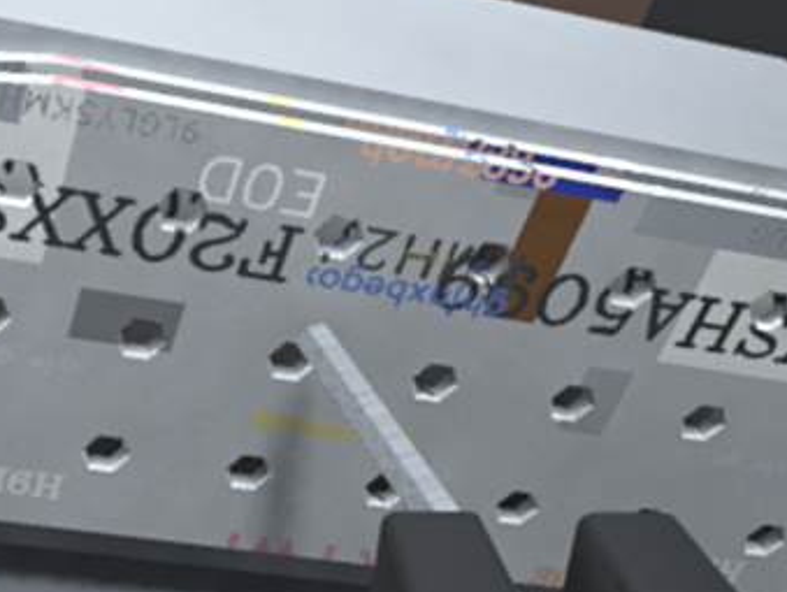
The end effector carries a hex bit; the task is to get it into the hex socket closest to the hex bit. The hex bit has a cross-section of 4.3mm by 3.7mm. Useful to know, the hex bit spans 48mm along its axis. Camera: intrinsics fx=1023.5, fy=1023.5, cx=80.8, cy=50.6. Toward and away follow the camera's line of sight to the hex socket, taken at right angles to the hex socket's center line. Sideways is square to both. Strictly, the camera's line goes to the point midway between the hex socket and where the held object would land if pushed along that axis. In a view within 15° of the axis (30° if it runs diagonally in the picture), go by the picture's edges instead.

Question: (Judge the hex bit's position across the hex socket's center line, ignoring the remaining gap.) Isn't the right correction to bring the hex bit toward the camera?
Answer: No

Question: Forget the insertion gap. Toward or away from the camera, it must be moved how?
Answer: Away from the camera

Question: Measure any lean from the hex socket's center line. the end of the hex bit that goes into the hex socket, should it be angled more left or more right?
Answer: right

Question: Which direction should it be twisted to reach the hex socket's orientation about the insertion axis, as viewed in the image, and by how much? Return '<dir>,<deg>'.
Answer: clockwise,11

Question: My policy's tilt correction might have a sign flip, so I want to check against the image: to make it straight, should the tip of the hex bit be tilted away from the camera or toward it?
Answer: The tip should be tilted away from the camera.

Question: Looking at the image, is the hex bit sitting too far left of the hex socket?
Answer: No

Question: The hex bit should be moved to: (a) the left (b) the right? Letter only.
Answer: a
